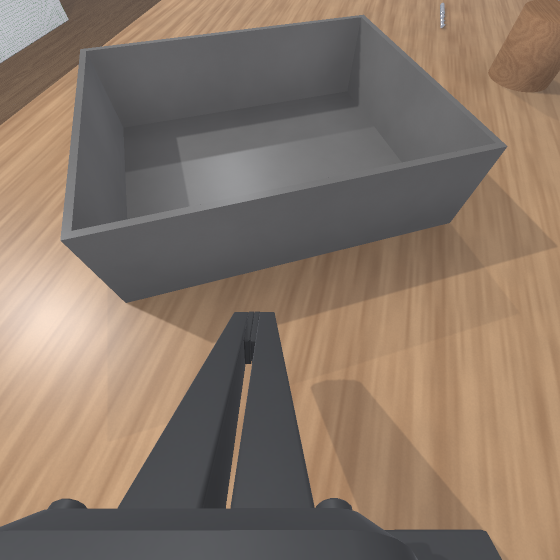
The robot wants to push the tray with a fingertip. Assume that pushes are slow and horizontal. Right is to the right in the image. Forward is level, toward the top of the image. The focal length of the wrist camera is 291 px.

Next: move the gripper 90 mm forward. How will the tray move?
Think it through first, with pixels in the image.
The push goes from (254, 322) to (262, 174).
In the image, it goes mostly up.
The center of mass is at (264, 148). Projected to the push's height, it's at (263, 121).
The push's line passes through the center of mass.
Pushing up, through the center of mass, slides it with almost no turn.
Answer: It slides along with almost no turn.

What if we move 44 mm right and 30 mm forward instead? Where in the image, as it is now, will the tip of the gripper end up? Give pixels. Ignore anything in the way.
(351, 261)

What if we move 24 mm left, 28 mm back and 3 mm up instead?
(182, 391)

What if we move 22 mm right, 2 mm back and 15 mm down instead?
(304, 338)

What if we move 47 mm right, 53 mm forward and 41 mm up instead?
(376, 151)

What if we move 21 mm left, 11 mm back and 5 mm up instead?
(198, 344)

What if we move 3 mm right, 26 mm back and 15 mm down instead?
(260, 394)
